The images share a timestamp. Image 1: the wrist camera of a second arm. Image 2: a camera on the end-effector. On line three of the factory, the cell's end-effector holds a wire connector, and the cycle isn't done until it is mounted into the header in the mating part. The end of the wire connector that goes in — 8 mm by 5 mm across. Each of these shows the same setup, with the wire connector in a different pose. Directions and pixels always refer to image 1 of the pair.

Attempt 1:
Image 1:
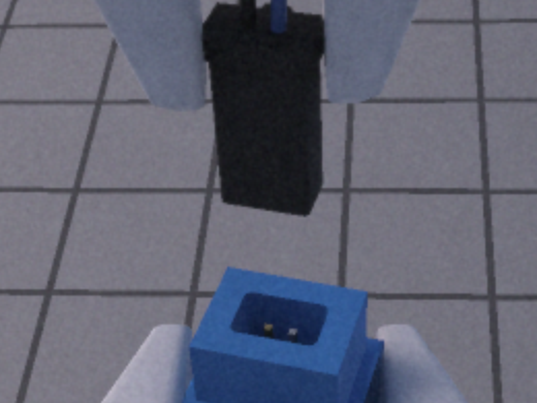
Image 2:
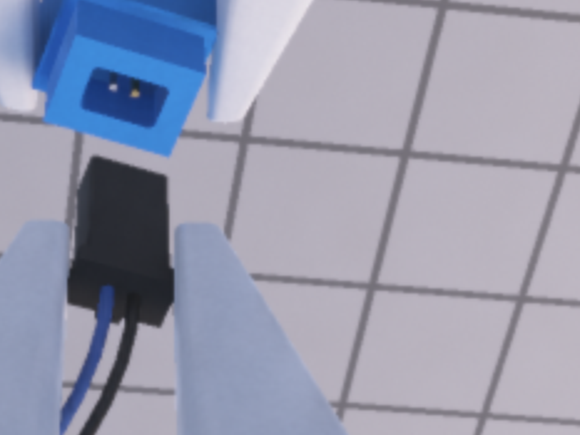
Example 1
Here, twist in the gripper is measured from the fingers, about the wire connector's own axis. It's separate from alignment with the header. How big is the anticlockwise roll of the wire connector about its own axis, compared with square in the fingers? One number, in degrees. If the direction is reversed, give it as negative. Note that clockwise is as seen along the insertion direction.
-18

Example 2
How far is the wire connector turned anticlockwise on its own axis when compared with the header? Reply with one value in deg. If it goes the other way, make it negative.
0

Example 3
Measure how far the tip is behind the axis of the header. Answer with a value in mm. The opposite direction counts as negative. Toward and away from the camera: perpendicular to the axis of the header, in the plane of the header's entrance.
0

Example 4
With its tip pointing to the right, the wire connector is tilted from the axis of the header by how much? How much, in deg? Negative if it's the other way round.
0

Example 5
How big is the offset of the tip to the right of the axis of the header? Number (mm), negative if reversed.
0
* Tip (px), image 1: [272, 194]
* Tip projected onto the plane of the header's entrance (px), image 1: [279, 319]
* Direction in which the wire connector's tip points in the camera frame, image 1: [0.04, 0.73, 0.69]

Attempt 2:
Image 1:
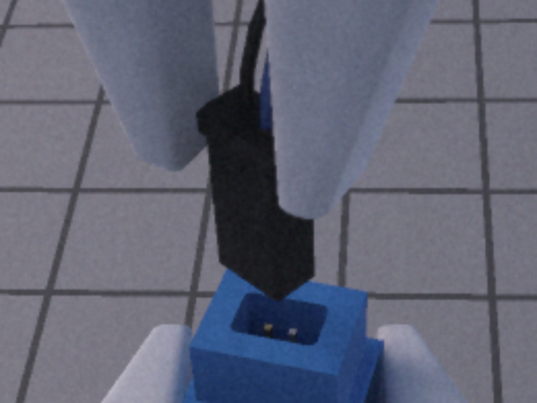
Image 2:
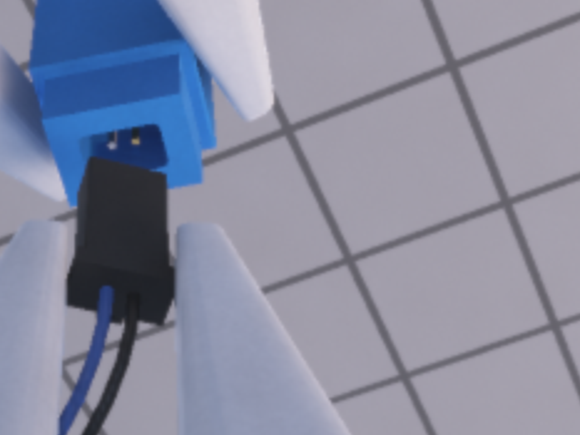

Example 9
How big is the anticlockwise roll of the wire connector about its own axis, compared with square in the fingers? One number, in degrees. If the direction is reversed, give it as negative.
-15

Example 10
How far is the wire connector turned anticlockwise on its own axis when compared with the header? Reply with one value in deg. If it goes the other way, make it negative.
-29

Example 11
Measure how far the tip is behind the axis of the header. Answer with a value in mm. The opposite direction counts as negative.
-2

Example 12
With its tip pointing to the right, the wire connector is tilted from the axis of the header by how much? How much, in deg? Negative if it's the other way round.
0

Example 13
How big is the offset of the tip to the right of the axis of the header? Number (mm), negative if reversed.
-1
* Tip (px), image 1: [266, 270]
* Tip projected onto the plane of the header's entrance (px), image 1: [270, 330]
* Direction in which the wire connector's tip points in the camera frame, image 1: [0.04, 0.73, 0.69]

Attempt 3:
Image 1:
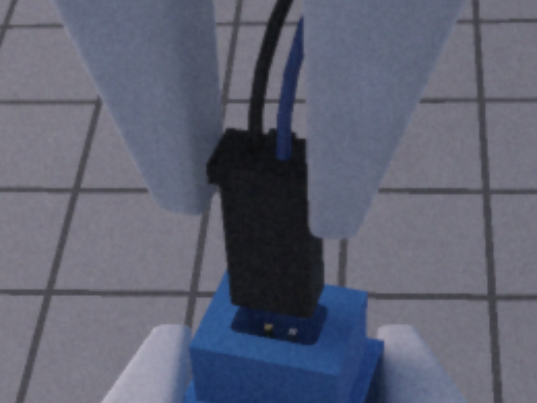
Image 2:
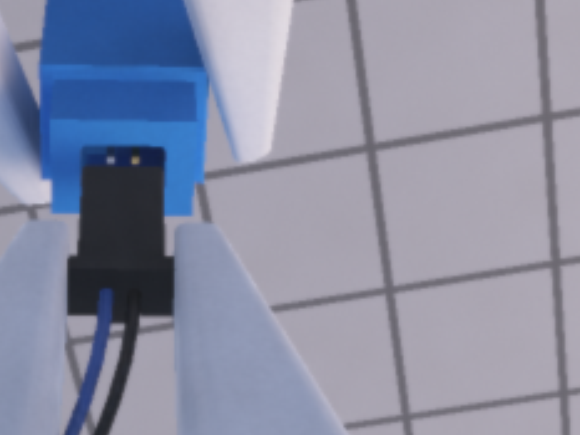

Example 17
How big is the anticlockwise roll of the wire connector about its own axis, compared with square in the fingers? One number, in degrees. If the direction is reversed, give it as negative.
0

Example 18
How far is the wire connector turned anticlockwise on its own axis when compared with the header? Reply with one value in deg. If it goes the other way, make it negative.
0

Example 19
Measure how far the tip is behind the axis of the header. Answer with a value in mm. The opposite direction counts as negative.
0

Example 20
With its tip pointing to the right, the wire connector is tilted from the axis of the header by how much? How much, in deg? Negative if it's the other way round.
0

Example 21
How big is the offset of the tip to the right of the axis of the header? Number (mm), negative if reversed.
0
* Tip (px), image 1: [277, 296]
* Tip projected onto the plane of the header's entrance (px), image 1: [279, 320]
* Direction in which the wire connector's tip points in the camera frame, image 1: [0.04, 0.73, 0.69]

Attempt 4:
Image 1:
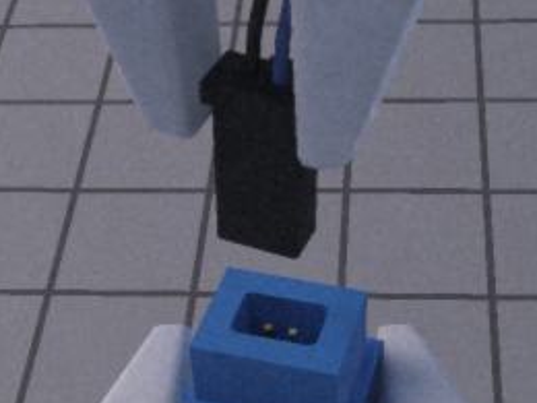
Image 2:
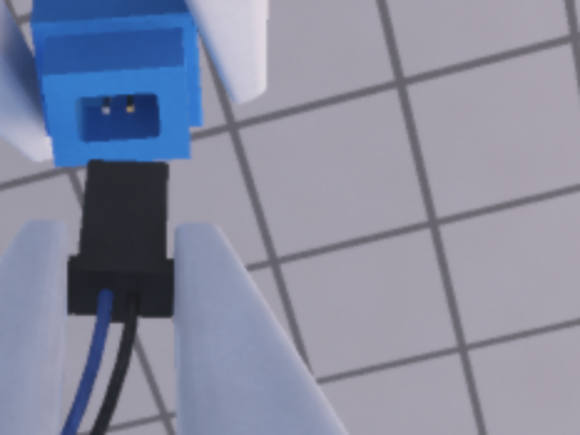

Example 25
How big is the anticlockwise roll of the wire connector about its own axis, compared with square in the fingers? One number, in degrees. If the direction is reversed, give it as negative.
0

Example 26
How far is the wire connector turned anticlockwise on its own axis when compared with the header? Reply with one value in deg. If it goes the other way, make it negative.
-6

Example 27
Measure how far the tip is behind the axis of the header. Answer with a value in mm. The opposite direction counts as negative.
1

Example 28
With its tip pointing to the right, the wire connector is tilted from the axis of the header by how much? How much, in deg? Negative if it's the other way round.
-3

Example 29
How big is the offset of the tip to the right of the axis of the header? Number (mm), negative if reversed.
-1
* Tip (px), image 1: [266, 234]
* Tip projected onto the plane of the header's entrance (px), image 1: [271, 311]
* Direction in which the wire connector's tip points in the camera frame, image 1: [-0.01, 0.74, 0.67]

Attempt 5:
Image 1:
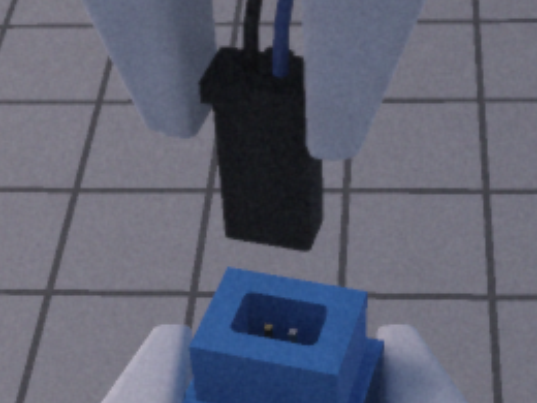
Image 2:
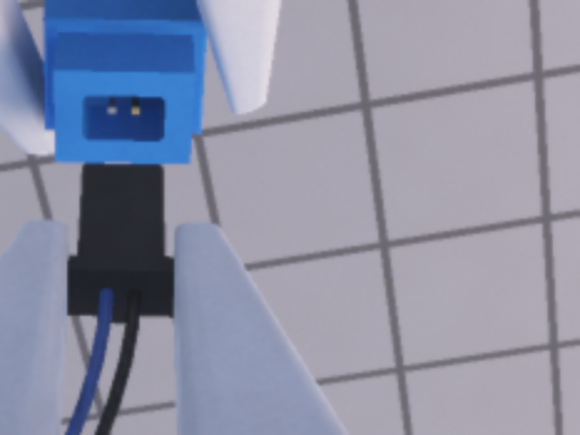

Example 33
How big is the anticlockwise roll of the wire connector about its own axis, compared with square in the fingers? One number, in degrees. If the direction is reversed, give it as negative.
0

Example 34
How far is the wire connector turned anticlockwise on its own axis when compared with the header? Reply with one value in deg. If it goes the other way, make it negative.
0

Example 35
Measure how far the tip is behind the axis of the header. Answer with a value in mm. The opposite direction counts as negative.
0

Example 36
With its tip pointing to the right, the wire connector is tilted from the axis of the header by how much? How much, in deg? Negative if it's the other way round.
0

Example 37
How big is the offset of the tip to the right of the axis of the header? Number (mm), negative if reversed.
0
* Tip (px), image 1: [274, 229]
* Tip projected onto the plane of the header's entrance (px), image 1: [279, 318]
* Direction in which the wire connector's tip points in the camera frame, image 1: [0.04, 0.73, 0.69]

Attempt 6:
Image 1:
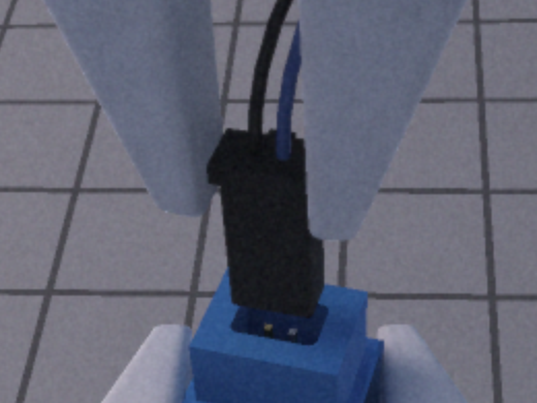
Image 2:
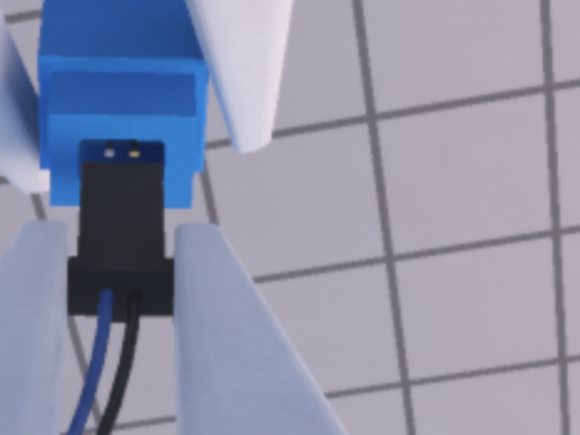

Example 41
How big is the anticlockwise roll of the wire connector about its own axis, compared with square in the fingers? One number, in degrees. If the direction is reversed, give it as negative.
0

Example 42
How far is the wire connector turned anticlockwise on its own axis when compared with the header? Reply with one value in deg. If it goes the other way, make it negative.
0

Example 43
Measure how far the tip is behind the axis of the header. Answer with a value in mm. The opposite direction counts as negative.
0

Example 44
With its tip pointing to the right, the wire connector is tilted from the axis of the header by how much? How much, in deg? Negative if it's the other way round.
0

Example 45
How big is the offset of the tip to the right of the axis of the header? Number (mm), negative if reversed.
0
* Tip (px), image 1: [278, 295]
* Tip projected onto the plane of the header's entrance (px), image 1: [279, 317]
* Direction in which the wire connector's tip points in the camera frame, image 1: [0.04, 0.72, 0.69]
